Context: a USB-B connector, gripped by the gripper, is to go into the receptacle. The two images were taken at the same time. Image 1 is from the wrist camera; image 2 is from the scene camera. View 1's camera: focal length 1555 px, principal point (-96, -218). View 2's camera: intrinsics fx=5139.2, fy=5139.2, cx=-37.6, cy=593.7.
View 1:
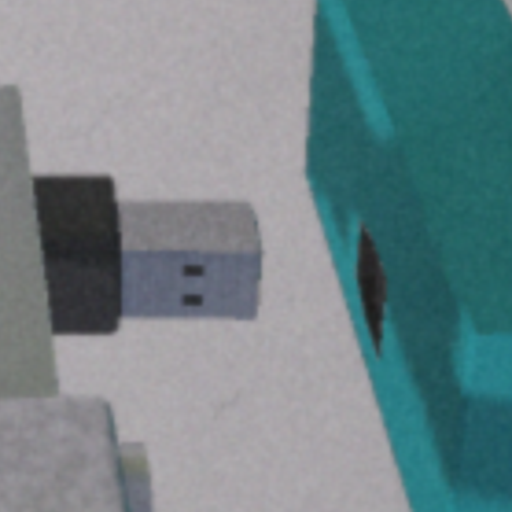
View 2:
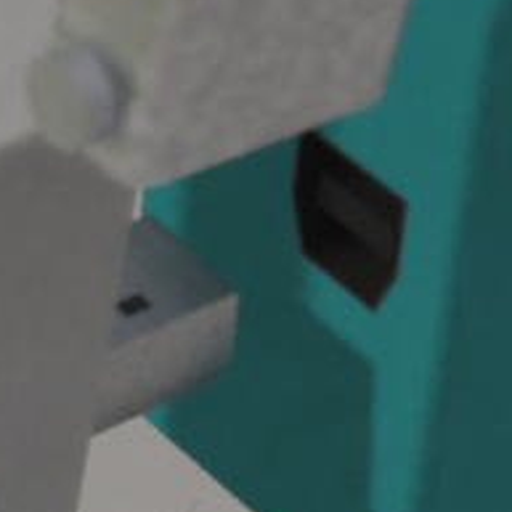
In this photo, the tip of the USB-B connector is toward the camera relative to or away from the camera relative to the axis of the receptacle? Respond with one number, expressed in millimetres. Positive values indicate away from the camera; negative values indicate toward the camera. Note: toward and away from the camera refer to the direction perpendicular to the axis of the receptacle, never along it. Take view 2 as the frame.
3

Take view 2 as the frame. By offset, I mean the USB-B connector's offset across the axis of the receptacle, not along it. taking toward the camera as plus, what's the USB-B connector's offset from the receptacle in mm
-3 mm

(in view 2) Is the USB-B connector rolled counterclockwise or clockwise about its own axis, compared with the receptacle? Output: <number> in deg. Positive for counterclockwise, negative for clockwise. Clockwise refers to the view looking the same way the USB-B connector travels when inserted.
-1

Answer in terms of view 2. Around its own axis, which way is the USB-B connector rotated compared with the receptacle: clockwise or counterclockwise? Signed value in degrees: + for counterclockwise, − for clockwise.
-1

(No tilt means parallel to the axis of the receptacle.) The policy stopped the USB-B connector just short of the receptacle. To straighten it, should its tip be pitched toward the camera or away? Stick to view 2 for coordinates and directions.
Its tip should be pitched away from the camera.

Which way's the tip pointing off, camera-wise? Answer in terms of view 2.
Toward the camera.

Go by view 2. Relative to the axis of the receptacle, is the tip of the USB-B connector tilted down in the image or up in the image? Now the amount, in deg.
Up, 1 deg
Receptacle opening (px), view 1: (370, 284)
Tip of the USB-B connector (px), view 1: (254, 254)
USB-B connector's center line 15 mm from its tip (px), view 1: (82, 253)
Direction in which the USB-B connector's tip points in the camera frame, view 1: [1.00, -0.02, -0.08]
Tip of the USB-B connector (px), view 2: (193, 301)
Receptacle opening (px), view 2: (345, 221)
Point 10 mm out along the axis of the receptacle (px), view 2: (205, 280)
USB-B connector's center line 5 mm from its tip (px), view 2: (120, 334)
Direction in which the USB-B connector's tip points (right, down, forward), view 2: [0.81, -0.38, 0.43]
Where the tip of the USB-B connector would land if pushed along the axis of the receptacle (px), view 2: (324, 245)
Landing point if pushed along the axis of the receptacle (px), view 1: (364, 249)
